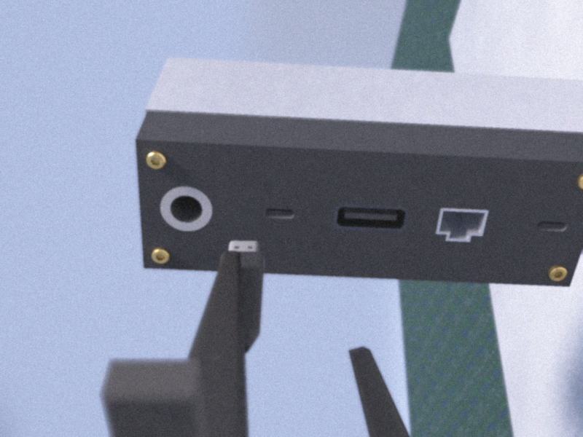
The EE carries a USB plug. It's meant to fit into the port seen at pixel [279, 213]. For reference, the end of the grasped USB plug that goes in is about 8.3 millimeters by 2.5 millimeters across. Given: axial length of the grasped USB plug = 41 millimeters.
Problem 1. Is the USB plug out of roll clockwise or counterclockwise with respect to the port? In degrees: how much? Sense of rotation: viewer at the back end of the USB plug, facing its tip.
3 deg counterclockwise

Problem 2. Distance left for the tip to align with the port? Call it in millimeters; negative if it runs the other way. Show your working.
Tip at [244, 243], port at [279, 213]
Gap along the axis ≈ 7.8 mm
Pushed straight in, it lands at [245, 229]
Its miss has a component of 32.5 px left
Scale that way ≈ 3.47 px/mm
Offset = 32.5 / 3.47 = 9.4 mm
Answer: -9.4

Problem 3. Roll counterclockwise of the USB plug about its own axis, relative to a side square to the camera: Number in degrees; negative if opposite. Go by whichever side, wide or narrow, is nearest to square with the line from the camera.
7

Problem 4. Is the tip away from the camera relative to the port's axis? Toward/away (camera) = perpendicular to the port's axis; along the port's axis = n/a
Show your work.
Tip at [244, 243], port at [279, 213]
Gap along the axis ≈ 7.8 mm
Pushed straight in, it lands at [245, 229]
Its miss has a component of 17.3 px away from the camera
Scale that way ≈ 2.94 px/mm
Offset = 17.3 / 2.94 = 5.9 mm
Answer: Yes

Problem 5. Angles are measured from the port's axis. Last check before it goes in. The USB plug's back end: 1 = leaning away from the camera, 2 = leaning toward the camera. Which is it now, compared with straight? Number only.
1

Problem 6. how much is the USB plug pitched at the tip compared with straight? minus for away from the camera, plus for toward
+3°

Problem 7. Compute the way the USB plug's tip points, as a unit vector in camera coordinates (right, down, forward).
[0.01, -0.57, 0.82]

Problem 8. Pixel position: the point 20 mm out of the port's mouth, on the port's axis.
[278, 253]

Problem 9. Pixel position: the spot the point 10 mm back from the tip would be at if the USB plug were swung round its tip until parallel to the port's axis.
[242, 264]
